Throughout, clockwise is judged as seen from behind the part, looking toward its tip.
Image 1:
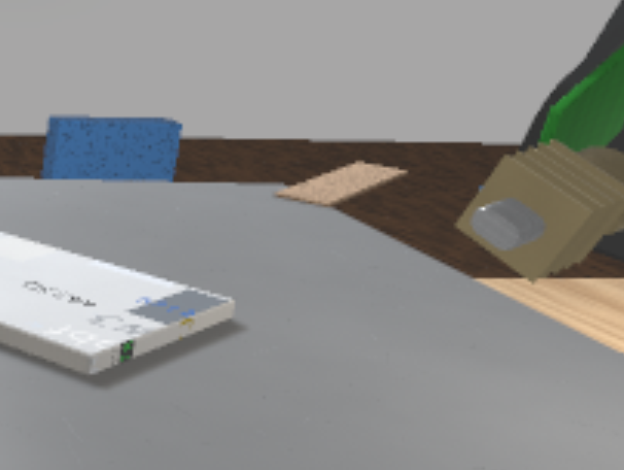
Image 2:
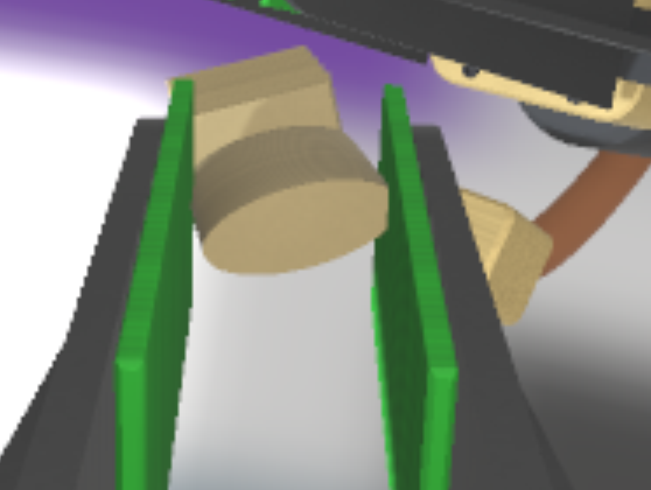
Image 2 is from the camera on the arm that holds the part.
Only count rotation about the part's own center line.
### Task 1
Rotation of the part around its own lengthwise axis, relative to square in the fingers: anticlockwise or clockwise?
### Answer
anticlockwise
